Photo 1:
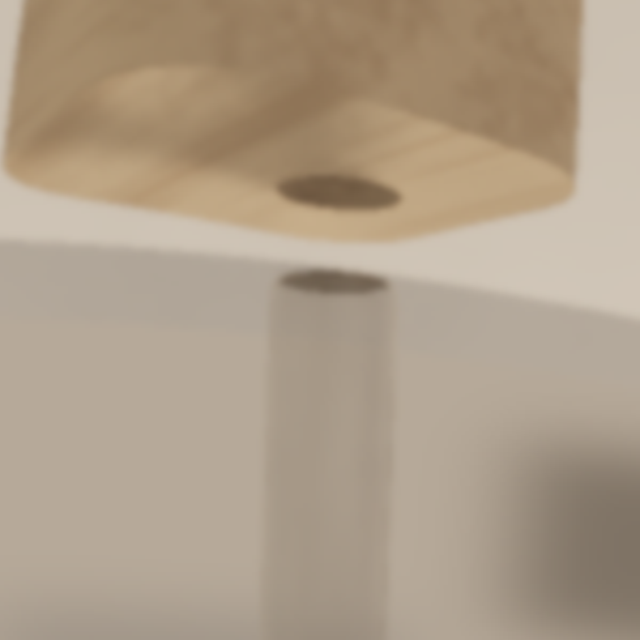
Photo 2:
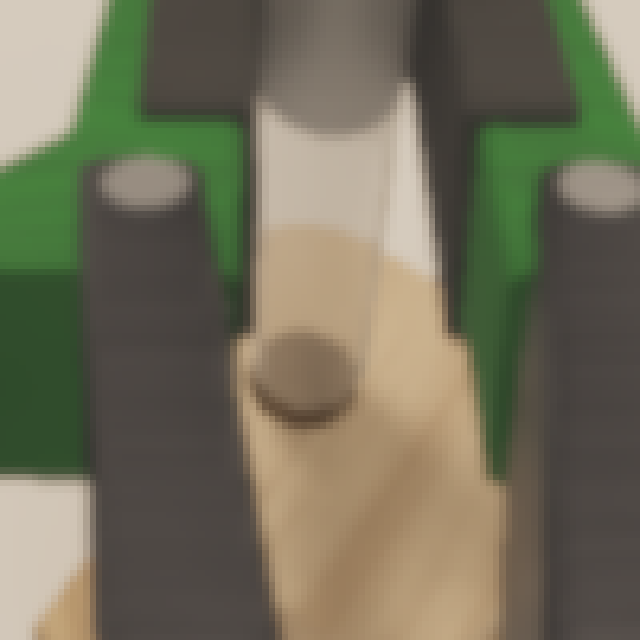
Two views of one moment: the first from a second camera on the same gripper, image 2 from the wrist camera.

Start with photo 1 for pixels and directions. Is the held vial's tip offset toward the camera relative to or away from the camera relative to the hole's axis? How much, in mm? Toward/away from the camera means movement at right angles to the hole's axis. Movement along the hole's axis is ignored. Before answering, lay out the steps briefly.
Photo 1: tip at [334, 282], hole at [339, 194]
Photo 2: tip at [309, 361], hole at [303, 379]
Let g be the gap along the axis, d the offset away from photo 1's camera, and s the offset to the right in photo 1
s ≈ 0.2 mm
In photo 1 it looks 8.6 mm out along the axis: 0.96 g + 0.28 d = 8.6
In photo 2 it looks 1.9 mm out along the axis: 0.47 g + 0.87 d - 0.13 s = 1.9
Solving: g = 9.9 mm, d = -3.1 mm
Final answer: 3.1 mm toward
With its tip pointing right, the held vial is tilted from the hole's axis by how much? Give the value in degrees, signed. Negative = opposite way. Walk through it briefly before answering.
Tip at [334, 282]
30 mm back along its center line: [323, 592]
If it were straight, that would be at [309, 591]
The difference has a component of 14.5 px right
At about 10.54 px/mm, that's 14.5 / 10.54 = 1.4 mm
Its tail end leans asin(1.4 / 30) = 3° that way, so its tip points left
Final answer: -3
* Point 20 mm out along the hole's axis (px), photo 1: [323, 388]
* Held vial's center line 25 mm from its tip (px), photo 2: [319, 235]
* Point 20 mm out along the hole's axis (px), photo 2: [319, 286]
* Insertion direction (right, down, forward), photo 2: [-0.06, 0.56, 0.83]
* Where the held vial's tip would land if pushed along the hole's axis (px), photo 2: [301, 404]
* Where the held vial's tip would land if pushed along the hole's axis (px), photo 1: [341, 185]
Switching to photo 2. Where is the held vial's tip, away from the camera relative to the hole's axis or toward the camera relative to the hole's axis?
Toward
